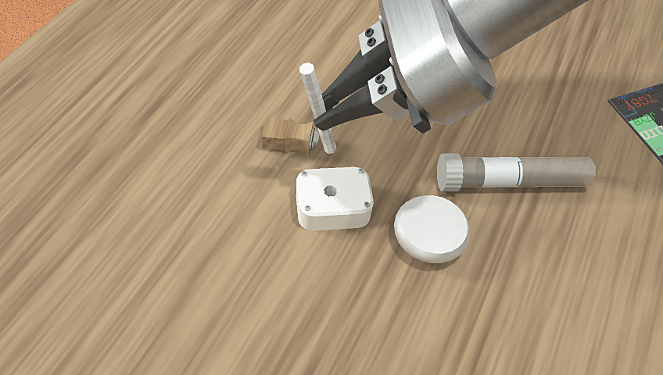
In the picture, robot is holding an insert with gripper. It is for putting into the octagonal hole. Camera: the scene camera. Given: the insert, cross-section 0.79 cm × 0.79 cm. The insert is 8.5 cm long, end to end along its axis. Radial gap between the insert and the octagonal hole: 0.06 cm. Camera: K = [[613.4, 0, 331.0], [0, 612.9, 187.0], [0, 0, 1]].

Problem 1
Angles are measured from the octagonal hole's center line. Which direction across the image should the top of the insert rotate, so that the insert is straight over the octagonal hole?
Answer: Right
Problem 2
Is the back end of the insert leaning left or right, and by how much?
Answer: Left, 12.0°
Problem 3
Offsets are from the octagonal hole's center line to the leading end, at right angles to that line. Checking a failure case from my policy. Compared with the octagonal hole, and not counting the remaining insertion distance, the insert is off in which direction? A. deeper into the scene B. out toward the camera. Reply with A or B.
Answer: A
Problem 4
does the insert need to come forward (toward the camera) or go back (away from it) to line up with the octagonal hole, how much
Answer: forward, 20.9 mm
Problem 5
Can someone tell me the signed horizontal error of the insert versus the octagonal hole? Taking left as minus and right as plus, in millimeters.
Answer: -3.2 mm
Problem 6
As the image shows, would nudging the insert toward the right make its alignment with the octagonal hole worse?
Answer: No
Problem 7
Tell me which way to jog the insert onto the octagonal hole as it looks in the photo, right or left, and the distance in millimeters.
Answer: Right, 3.2 millimeters
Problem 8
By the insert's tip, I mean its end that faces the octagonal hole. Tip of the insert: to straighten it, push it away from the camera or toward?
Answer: Toward
